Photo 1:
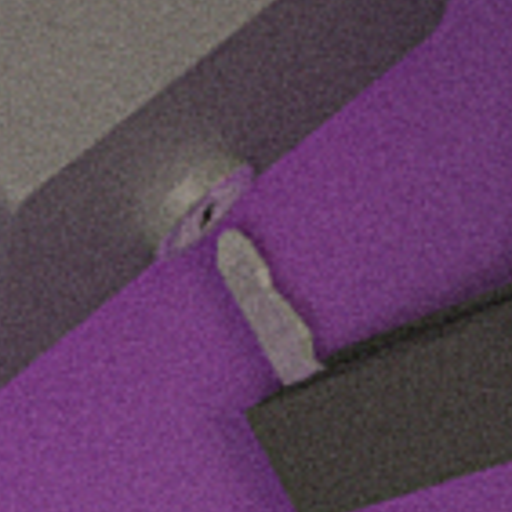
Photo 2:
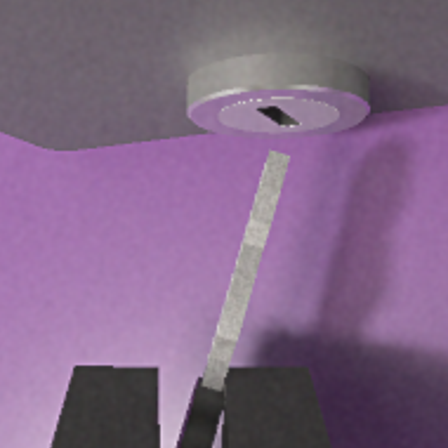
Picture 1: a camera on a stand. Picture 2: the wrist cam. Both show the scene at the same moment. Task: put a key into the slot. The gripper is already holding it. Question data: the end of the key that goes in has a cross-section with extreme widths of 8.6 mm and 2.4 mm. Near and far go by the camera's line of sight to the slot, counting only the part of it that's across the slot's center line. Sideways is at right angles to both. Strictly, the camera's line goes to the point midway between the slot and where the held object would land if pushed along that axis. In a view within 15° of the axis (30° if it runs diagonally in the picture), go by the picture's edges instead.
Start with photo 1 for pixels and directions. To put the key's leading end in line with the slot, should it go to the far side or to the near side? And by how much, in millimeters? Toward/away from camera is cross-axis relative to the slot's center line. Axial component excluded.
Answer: 0.0 mm

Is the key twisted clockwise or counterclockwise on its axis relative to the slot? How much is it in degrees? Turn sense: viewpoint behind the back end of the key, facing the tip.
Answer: clockwise, 26°

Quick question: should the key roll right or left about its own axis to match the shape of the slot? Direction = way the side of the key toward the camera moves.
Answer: left

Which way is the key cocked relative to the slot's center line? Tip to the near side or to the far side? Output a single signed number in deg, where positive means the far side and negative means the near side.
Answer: 8

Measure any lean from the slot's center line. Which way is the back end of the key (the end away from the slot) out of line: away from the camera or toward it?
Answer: Toward it

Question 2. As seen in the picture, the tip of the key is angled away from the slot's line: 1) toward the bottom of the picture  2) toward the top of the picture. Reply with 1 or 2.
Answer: 2

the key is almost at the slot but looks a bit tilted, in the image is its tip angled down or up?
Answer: its tip is angled up.
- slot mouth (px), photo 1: [206, 215]
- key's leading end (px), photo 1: [227, 235]
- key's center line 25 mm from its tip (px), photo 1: [301, 365]
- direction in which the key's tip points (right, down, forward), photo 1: [-0.36, -0.76, 0.54]
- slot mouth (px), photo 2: [278, 116]
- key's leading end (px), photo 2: [279, 154]
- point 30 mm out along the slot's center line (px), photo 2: [281, 371]
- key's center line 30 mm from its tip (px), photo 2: [207, 398]
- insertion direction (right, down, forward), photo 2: [0.00, -0.98, 0.19]
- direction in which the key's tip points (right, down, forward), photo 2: [0.28, -0.96, 0.06]
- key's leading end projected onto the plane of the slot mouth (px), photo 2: [278, 116]
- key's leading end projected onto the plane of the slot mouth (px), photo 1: [206, 215]
